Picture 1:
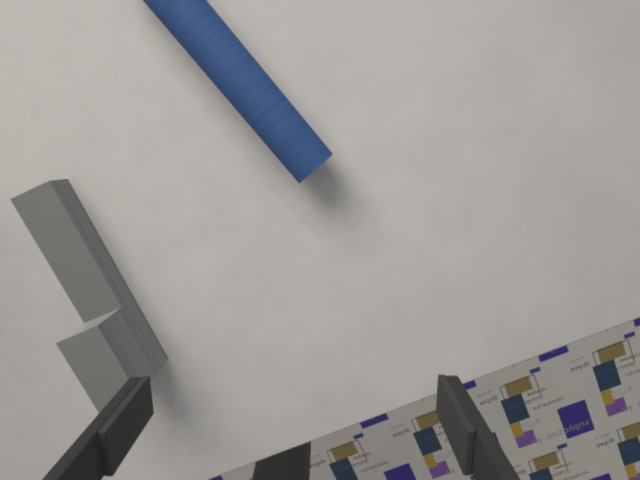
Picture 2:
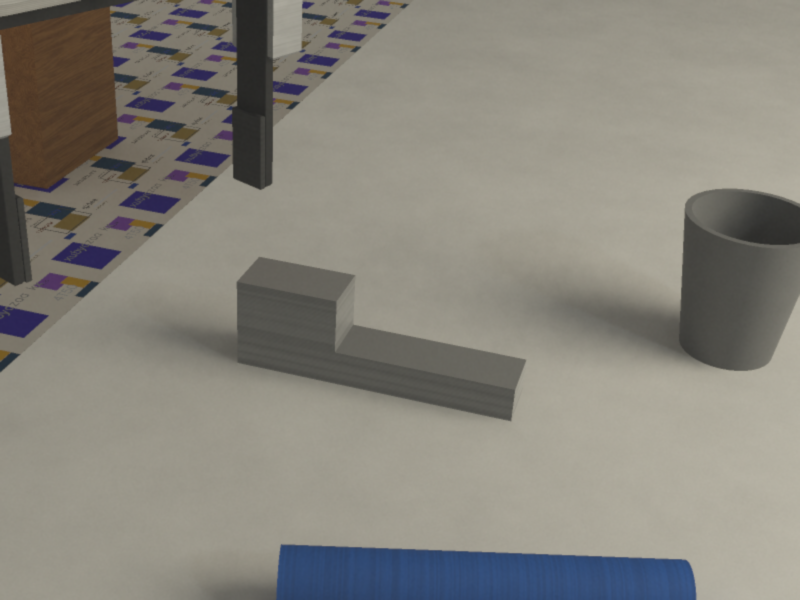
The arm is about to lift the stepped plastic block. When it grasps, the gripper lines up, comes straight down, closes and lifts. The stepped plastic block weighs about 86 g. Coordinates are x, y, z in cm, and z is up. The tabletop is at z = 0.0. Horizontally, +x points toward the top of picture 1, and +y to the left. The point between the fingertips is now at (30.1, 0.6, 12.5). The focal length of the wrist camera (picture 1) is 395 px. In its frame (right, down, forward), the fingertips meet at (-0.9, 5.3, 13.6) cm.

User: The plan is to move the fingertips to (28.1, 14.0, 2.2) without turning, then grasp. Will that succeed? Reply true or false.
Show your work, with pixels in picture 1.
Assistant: Open fingertips: (7, 323) and (166, 322)
Their height above the table: 2.2 cm
Way in: clear.
The fingers overlap it by 2.2 cm from their tips.
Width at the pads: 2.9 cm
Once gripped, the pads press on it about 10° from head-on.
Weight: about 86 g
Center of mass: (100, 311), 0.7 cm horizontally from the middle of where it's gripped
The pads can hold that.
Answer: true
